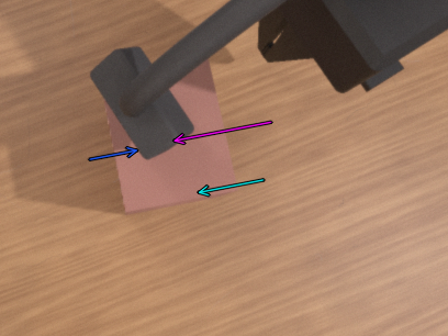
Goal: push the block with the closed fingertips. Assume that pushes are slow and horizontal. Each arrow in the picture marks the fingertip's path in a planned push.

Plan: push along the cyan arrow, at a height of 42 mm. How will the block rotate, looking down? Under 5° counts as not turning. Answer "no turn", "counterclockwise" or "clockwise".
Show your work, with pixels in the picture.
The push goes from [263, 180] to [199, 192].
In the picture, it goes mostly left.
The center of mass is at [162, 143].
The push's line passes below the center of mass.
Pushing left, below the center of mass, turns it clockwise.
Answer: clockwise
